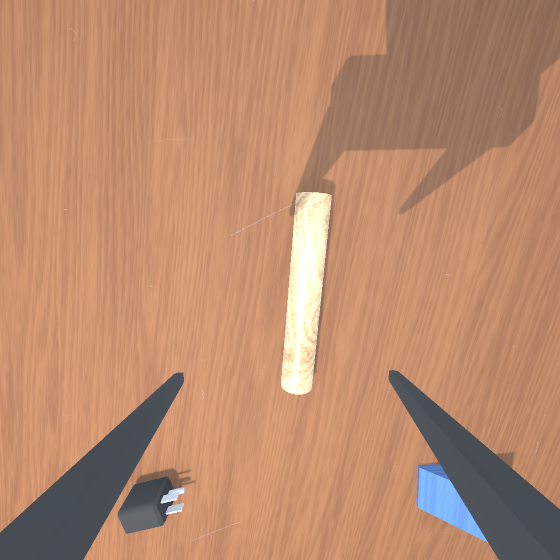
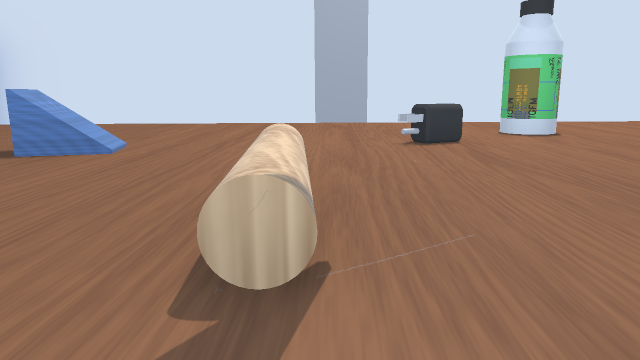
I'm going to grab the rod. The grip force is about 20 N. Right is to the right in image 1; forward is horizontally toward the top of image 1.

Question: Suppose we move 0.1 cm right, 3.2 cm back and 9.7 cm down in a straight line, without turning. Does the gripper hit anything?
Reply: No
